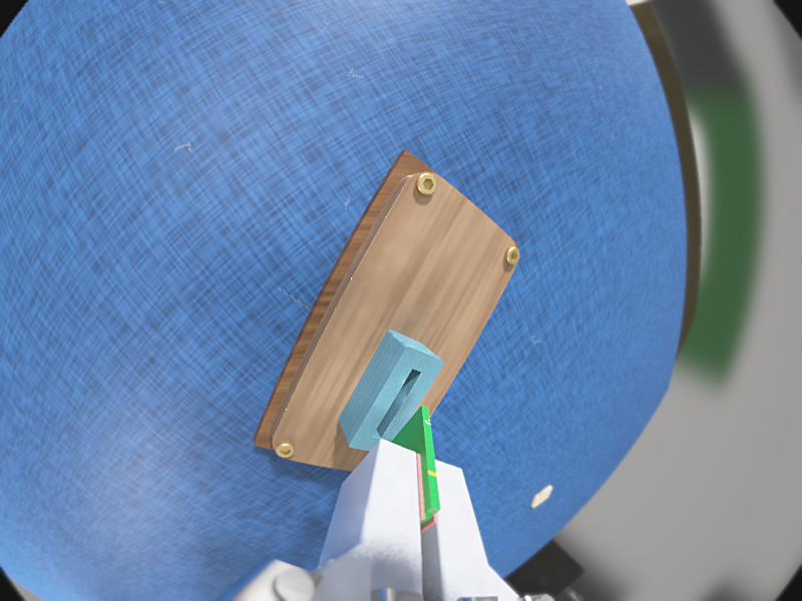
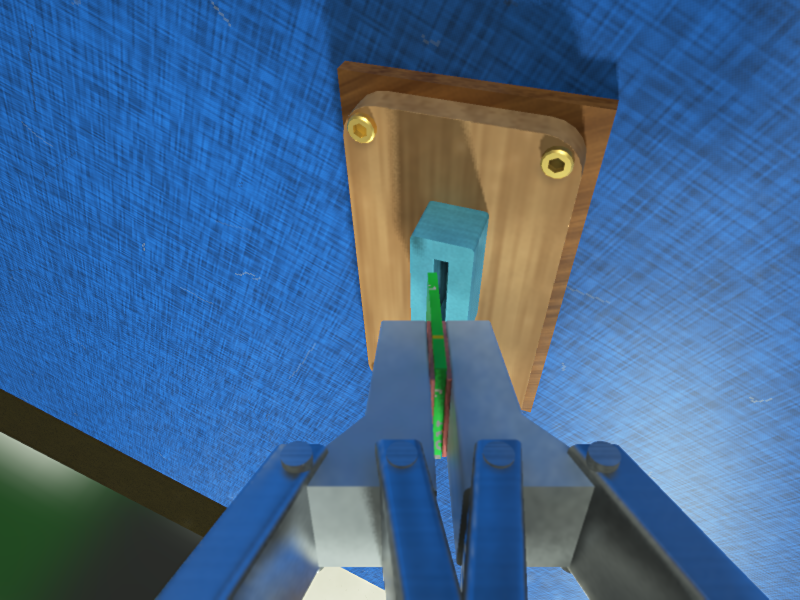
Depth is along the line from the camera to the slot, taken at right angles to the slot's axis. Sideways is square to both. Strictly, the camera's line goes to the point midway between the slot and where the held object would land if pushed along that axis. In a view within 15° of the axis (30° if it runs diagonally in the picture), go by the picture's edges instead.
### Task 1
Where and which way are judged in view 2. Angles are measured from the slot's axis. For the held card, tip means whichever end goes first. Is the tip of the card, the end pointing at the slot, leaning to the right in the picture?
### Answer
No

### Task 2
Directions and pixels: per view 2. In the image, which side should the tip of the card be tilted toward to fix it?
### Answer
Right

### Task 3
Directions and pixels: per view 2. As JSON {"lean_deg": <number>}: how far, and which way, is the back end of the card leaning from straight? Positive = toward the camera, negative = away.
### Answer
{"lean_deg": 18}

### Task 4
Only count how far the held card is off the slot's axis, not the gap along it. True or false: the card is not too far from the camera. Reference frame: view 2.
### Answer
True
